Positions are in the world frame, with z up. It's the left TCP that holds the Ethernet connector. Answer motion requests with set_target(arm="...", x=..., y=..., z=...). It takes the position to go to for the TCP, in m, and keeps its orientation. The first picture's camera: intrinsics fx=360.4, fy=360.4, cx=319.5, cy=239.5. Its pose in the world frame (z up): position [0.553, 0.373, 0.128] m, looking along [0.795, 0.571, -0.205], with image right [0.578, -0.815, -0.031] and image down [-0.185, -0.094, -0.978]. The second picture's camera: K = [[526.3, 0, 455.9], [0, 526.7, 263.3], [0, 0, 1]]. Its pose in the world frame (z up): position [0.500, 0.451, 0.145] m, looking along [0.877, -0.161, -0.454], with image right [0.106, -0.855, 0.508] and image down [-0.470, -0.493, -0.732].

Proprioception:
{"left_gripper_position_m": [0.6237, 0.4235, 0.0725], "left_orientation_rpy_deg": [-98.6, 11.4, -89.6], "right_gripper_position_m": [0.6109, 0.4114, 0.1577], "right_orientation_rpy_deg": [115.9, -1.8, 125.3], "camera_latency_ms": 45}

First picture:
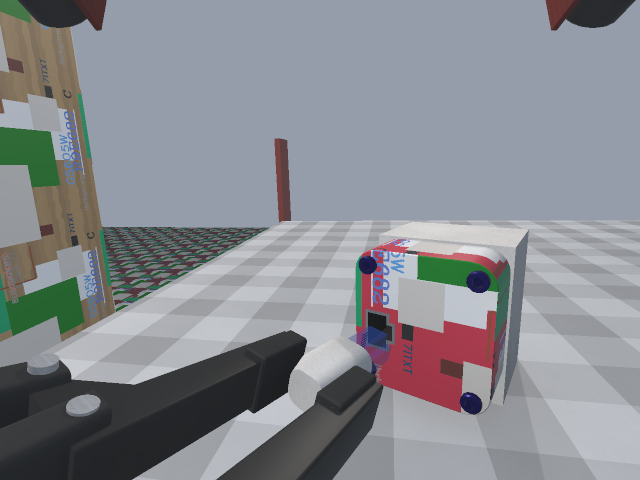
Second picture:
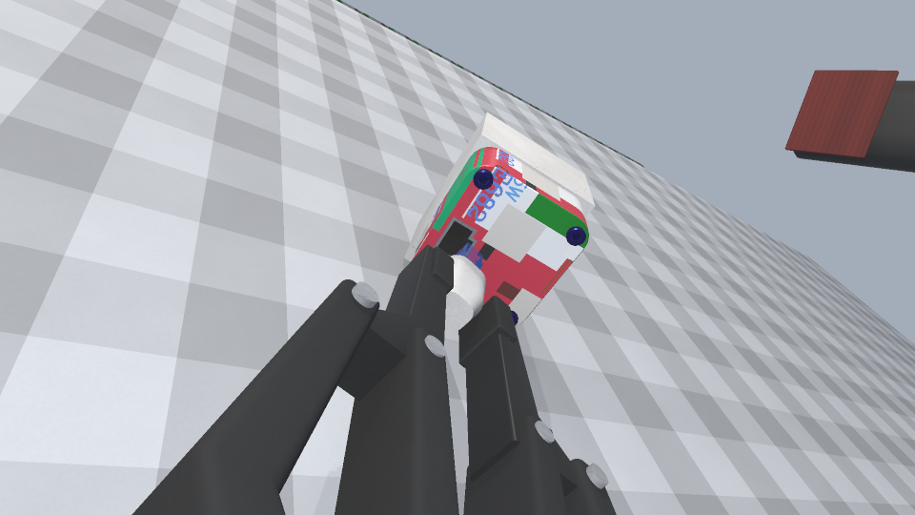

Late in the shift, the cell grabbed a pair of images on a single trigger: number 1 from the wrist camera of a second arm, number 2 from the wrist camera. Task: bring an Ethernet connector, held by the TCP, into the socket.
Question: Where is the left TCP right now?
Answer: [0.6237, 0.4235, 0.0725]
